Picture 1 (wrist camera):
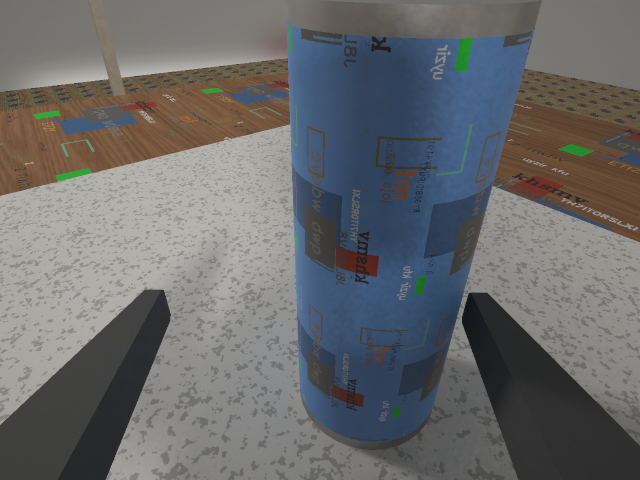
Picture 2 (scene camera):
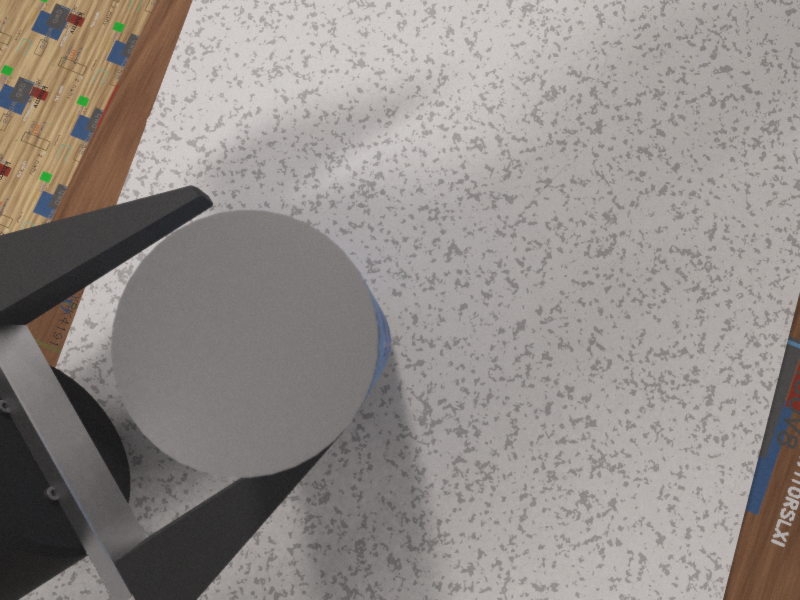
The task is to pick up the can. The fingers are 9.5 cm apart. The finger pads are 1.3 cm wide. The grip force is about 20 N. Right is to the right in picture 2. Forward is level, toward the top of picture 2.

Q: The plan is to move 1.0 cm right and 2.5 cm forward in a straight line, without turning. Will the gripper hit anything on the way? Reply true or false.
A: true
